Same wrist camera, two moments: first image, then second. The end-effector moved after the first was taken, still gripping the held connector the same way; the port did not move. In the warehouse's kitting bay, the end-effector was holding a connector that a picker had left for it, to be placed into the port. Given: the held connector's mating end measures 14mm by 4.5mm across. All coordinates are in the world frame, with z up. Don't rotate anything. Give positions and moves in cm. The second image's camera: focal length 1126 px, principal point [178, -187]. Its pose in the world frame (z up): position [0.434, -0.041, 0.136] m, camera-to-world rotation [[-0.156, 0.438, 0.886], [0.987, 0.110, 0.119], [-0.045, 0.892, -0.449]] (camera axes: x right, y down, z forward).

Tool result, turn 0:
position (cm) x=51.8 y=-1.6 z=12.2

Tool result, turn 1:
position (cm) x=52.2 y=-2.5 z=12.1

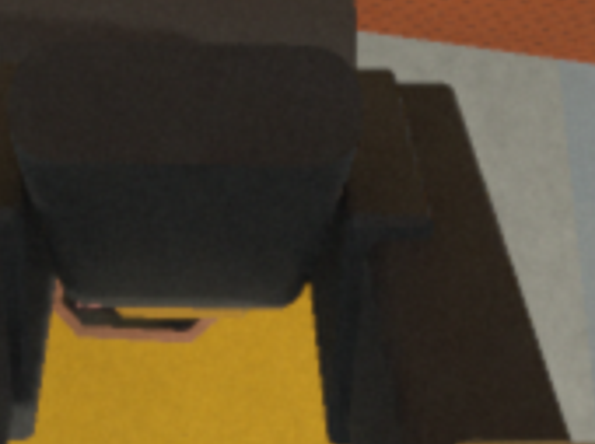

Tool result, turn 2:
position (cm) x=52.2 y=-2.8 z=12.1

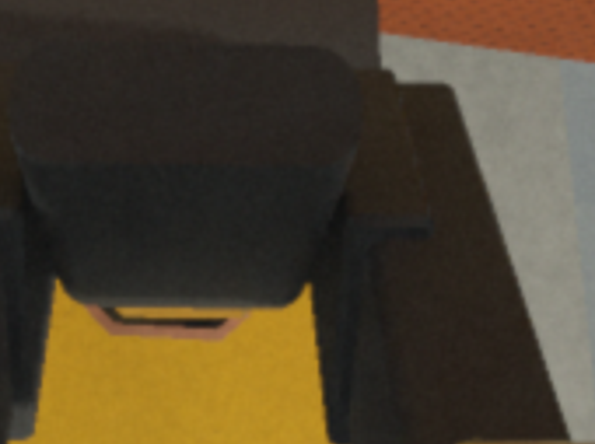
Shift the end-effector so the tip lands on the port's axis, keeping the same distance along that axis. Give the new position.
x=52.2 y=-2.7 z=12.1
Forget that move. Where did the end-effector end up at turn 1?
x=52.2 y=-2.5 z=12.1
